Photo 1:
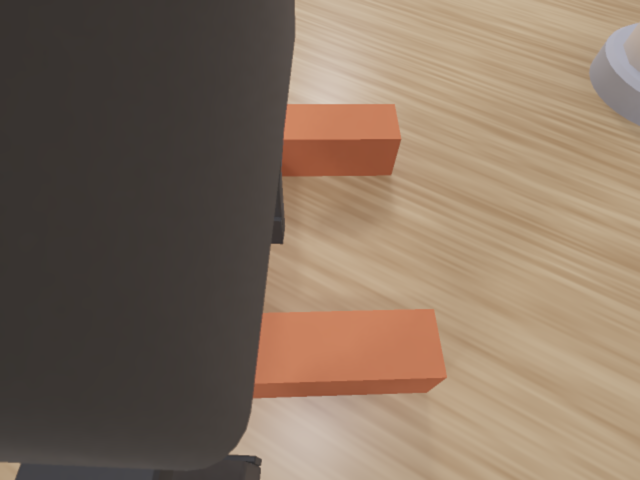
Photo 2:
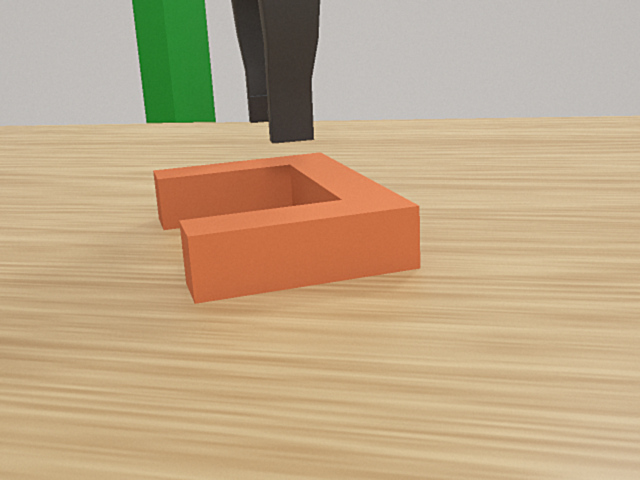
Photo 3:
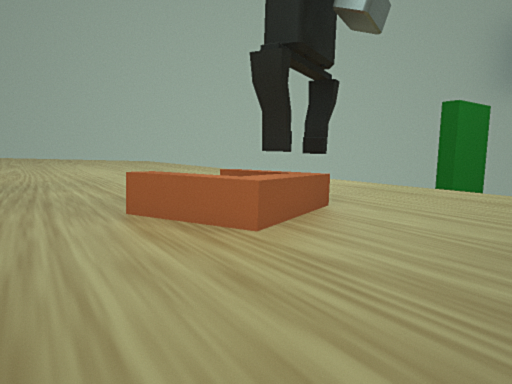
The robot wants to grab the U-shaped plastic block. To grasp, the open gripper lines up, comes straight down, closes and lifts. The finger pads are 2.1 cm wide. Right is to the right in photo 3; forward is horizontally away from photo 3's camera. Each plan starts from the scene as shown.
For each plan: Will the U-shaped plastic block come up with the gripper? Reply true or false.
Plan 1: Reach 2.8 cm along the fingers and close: false
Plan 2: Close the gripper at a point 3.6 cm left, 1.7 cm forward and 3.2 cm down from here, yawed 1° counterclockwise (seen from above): true
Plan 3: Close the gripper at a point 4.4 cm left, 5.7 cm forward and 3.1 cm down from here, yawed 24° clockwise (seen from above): false
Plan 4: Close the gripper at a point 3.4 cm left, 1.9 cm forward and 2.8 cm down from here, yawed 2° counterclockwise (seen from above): true
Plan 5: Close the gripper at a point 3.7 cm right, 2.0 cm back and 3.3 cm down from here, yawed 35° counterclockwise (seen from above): false
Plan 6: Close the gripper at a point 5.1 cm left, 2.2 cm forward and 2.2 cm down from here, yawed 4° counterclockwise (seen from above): true
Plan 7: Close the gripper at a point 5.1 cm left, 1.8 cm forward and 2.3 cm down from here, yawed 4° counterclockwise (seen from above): true
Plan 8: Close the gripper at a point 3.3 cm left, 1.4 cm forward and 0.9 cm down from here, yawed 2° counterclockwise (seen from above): false
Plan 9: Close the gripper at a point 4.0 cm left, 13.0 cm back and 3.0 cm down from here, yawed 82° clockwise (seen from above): false
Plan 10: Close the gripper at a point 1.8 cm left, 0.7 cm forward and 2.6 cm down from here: true
